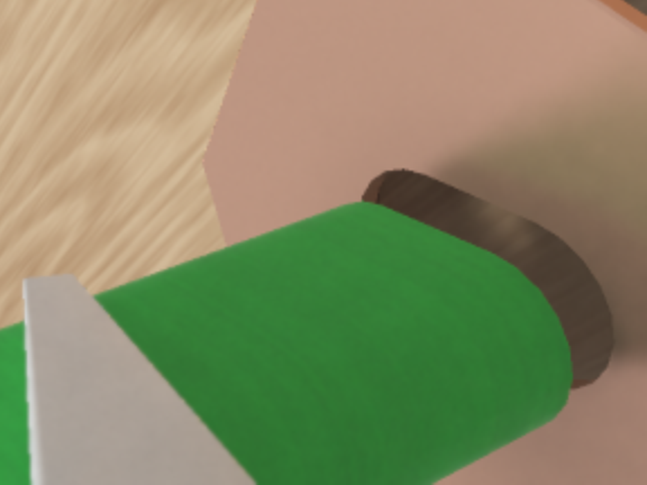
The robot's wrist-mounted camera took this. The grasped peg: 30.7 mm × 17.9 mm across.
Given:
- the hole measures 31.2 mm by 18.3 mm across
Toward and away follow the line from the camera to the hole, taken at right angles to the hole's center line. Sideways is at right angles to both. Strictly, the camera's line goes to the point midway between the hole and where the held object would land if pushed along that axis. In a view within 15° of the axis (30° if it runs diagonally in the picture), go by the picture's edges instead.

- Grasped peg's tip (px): [433, 308]
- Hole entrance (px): [473, 273]
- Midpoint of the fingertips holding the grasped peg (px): [53, 402]
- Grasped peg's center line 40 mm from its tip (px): [121, 443]
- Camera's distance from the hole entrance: 14.6 cm
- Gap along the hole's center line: 8 mm
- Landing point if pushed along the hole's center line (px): [485, 282]
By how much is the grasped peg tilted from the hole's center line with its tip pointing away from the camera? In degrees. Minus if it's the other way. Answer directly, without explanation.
1
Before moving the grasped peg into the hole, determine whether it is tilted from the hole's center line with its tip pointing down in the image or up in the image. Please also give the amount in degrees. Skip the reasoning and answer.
Down, 2°
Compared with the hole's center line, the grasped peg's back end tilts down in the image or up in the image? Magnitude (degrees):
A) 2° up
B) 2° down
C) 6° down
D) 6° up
A
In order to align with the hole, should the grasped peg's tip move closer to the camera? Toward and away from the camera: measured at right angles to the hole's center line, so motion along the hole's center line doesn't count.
No
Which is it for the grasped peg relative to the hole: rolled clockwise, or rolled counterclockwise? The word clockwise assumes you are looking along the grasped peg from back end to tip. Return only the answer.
Counterclockwise
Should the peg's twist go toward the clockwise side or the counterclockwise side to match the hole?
clockwise
